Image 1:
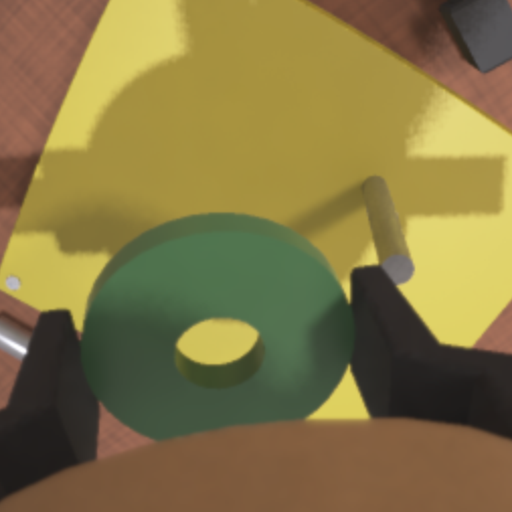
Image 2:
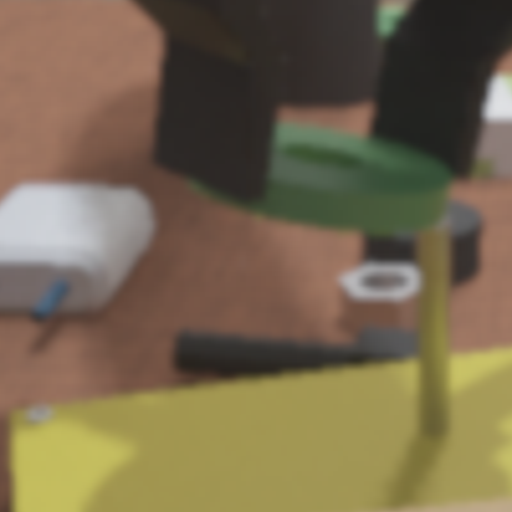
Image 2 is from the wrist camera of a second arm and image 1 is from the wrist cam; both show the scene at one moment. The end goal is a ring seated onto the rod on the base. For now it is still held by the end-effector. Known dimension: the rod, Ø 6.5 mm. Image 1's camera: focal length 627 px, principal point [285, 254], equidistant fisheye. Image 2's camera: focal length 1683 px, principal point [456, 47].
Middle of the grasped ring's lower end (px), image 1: [216, 331]
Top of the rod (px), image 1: [397, 270]
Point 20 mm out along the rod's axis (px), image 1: [413, 330]
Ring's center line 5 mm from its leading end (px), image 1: [219, 349]
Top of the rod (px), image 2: [434, 220]
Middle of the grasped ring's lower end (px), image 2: [315, 193]
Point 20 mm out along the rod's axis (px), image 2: [433, 117]
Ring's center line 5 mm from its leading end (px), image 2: [320, 164]
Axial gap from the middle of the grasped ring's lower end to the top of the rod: 14.8 mm
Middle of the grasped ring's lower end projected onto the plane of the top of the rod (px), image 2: [316, 275]
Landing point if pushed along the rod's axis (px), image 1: [225, 286]
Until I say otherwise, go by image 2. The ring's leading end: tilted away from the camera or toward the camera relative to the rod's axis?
Toward
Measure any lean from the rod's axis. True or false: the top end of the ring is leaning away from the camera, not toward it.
True
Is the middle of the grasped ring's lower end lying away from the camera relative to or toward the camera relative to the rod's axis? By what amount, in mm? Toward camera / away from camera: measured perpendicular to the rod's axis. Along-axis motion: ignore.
24.8 mm toward
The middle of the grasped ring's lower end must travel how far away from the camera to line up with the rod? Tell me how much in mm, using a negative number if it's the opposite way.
+24.8
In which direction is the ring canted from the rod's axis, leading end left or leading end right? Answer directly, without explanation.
Left
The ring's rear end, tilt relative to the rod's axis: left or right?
Right
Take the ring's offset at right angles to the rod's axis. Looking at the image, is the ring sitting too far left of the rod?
Yes
